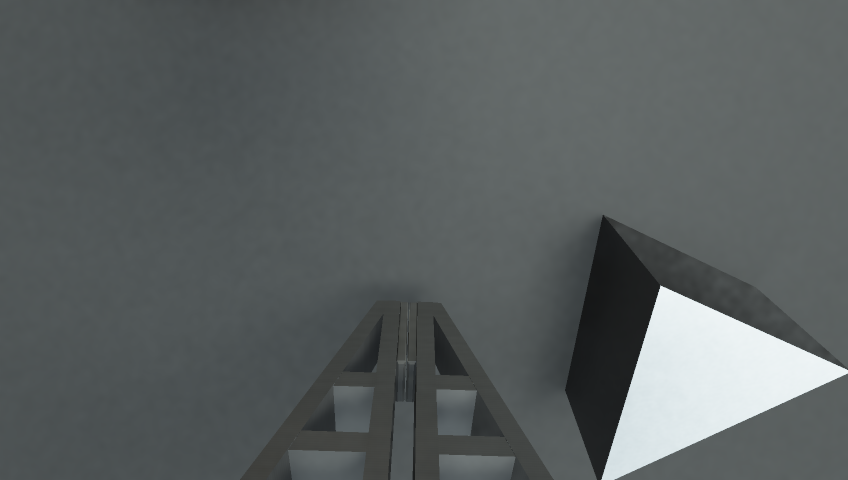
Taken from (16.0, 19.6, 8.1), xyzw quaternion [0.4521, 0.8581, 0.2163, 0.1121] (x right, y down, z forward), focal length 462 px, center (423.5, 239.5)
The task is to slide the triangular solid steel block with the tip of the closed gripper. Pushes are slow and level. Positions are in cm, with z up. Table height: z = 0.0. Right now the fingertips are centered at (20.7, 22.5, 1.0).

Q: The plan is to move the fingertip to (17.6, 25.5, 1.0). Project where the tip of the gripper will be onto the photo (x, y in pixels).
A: (641, 281)

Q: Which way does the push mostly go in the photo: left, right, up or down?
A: right

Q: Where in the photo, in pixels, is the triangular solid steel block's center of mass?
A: (665, 342)

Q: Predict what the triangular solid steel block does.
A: It slides, and turns clockwise by about 35° (seen from above).

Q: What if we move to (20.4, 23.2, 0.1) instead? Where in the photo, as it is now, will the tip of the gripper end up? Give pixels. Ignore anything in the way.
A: (444, 300)
